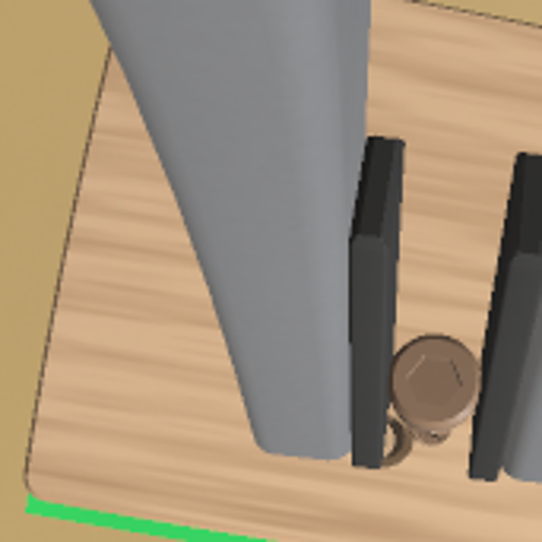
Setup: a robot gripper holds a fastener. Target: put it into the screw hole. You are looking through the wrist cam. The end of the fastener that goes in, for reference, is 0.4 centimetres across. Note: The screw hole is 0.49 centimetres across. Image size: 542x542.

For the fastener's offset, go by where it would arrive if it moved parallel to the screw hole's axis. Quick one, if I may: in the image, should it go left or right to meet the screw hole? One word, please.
left

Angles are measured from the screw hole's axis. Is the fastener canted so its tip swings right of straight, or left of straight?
Right

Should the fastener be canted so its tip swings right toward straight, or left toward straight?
Left

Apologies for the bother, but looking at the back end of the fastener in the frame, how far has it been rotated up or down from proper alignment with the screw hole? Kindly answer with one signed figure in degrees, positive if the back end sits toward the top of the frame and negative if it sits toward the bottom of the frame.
+4°
